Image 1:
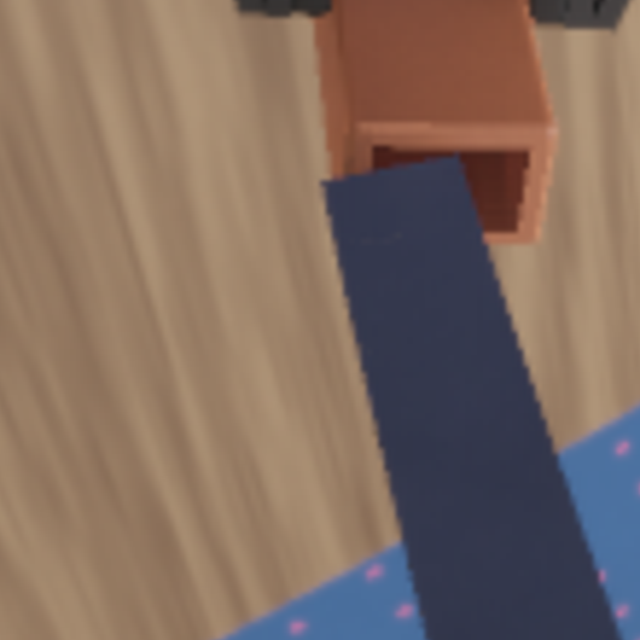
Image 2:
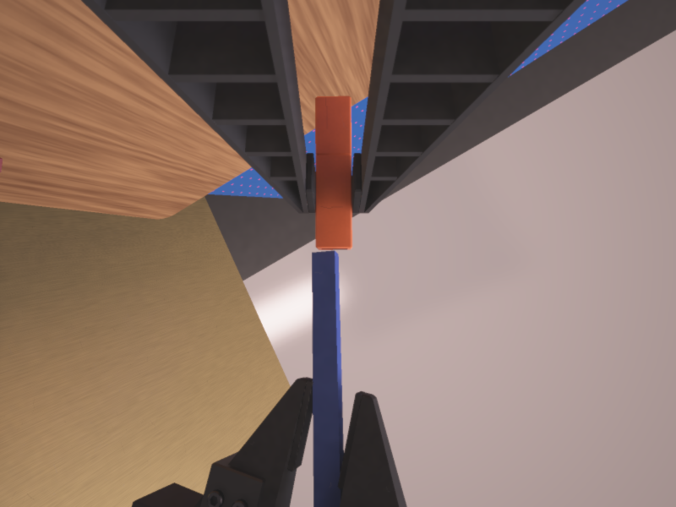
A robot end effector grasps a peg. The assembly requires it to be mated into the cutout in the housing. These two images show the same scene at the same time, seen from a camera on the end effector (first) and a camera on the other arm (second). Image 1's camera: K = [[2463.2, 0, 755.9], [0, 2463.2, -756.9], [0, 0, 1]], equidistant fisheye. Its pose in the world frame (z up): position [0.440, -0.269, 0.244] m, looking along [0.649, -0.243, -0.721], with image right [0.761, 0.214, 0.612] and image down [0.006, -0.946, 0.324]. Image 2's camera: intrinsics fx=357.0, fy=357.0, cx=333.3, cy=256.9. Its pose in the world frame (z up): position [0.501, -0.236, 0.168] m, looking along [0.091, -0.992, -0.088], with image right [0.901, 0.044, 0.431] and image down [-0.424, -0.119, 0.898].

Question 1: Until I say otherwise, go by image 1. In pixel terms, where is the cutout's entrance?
(446, 190)
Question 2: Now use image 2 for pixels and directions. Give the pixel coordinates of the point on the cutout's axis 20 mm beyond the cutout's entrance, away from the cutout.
(334, 308)
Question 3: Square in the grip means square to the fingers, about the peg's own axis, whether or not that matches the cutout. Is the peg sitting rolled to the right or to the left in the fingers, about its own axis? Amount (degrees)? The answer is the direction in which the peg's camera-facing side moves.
right, 2°
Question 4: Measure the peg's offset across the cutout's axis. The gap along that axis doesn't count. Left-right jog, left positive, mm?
-3 mm
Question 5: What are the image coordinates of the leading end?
(325, 253)
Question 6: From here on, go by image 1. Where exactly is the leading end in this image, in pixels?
(397, 208)
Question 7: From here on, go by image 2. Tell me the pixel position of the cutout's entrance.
(334, 249)
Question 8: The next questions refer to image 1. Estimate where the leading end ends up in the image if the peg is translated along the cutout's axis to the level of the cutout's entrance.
(394, 190)
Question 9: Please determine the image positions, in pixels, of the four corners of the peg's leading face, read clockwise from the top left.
(320, 180), (458, 155), (472, 234), (336, 260)
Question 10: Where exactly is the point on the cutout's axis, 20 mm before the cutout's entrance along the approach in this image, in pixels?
(493, 445)
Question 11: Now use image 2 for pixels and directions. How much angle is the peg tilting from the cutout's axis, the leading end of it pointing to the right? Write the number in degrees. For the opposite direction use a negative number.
-1
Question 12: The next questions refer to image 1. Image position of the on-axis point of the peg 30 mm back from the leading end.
(488, 532)
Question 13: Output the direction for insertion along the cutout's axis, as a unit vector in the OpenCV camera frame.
[-0.22, -0.36, 0.91]
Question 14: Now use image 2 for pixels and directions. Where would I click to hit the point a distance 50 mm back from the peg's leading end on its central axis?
(327, 411)
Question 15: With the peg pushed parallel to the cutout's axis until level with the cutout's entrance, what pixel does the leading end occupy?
(325, 249)
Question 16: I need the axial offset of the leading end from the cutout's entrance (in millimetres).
1 mm
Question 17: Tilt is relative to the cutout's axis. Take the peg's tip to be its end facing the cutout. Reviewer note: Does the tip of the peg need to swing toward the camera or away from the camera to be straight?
The tip needs to swing 12° toward the camera.
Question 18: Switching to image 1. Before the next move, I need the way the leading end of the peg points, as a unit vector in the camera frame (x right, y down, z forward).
[-0.27, -0.16, 0.95]
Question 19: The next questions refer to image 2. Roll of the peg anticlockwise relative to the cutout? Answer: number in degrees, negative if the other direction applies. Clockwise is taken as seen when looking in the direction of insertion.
13
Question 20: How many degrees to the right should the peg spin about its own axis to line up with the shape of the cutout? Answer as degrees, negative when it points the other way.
13
